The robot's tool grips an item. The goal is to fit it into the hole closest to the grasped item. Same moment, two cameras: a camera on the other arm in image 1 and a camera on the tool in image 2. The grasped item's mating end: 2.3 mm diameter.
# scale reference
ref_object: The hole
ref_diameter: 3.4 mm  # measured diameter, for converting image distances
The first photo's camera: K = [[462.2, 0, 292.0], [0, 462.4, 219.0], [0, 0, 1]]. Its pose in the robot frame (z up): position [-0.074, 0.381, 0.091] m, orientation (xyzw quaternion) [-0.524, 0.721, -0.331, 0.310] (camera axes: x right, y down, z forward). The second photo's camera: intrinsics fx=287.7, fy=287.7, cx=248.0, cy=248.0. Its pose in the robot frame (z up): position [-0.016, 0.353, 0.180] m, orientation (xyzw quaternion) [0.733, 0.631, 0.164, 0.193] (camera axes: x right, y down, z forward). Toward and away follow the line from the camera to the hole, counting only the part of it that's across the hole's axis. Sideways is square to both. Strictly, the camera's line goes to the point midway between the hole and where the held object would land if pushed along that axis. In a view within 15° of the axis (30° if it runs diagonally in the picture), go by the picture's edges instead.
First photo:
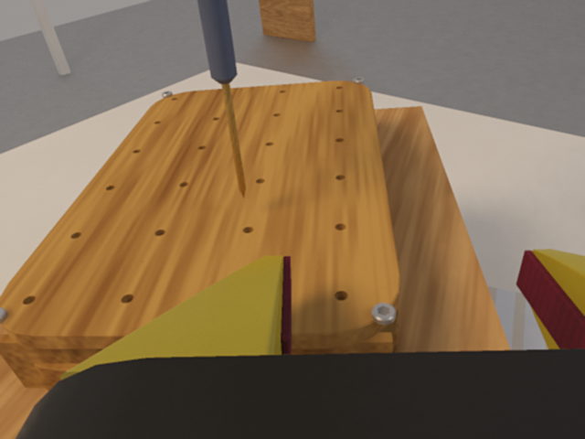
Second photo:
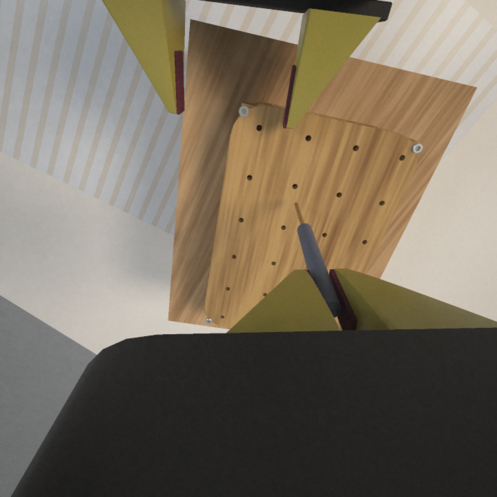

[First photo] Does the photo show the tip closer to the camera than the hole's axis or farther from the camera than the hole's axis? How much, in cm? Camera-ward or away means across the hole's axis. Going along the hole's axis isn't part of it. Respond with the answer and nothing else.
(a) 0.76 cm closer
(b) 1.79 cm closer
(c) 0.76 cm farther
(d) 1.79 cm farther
c
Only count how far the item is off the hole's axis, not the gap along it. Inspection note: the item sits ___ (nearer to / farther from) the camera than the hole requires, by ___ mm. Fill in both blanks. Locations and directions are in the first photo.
Farther from, 7.6 mm
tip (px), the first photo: x=243, y=197
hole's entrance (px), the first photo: x=248, y=229
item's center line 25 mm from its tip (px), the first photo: x=232, y=124
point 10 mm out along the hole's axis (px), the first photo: x=242, y=203
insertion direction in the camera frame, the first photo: [0.10, 0.80, 0.59]
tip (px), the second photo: x=295, y=202
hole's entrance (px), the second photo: x=295, y=186
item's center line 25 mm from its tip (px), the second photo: x=300, y=218
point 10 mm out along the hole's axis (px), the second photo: x=297, y=191
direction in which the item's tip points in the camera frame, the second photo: [0.03, -0.49, 0.87]
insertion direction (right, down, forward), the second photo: [0.00, -0.49, 0.87]
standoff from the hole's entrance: 0.72 cm
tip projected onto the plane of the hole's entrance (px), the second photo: x=294, y=198
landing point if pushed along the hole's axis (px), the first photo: x=247, y=215
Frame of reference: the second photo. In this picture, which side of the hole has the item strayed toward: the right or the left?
It has strayed toward the left.
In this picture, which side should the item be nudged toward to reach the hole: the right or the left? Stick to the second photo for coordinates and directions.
It should be nudged toward the right.
